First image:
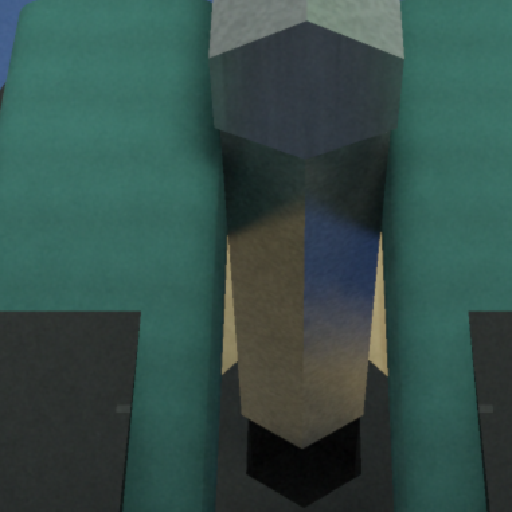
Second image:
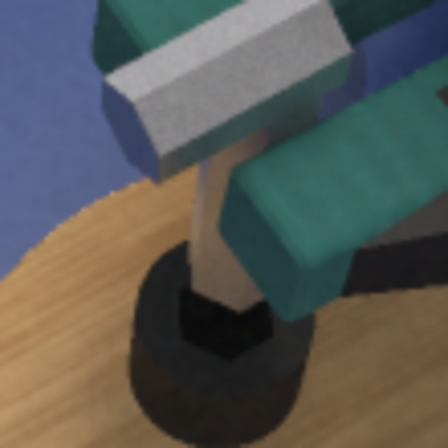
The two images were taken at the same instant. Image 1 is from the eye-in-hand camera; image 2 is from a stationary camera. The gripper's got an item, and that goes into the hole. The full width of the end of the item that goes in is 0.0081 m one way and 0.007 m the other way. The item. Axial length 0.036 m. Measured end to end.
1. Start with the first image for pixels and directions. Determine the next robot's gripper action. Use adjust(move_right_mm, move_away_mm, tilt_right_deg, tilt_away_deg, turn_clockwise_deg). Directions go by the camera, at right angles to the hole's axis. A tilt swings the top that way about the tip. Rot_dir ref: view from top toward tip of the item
adjust(0.1, 0.1, 0, -1, 0)
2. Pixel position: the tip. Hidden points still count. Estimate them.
[302, 385]
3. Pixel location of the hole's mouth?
[303, 441]
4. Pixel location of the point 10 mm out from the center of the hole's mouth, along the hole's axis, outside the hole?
[303, 371]
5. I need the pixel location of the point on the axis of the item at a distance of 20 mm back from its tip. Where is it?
[304, 191]
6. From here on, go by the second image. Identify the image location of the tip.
[235, 267]
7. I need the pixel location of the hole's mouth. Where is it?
[225, 313]
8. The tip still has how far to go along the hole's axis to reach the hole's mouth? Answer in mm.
8.3 mm
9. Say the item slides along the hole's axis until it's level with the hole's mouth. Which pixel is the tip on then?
[227, 314]
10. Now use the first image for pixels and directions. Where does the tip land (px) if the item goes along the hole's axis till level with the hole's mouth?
[302, 443]
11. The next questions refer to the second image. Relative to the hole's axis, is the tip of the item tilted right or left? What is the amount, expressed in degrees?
1 degree right
